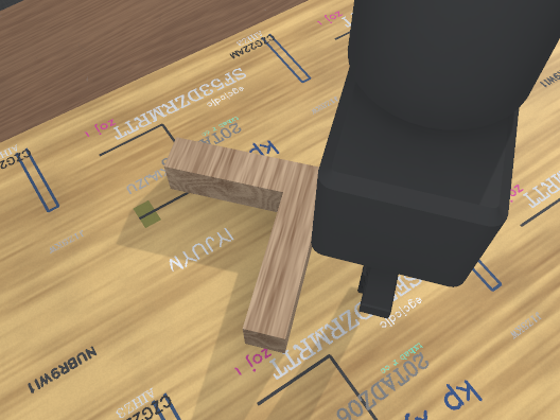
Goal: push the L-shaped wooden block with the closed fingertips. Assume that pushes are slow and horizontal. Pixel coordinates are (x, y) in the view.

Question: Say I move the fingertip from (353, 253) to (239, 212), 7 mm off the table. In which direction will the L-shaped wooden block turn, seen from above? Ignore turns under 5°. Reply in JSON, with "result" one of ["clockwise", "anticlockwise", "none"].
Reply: {"result": "none"}
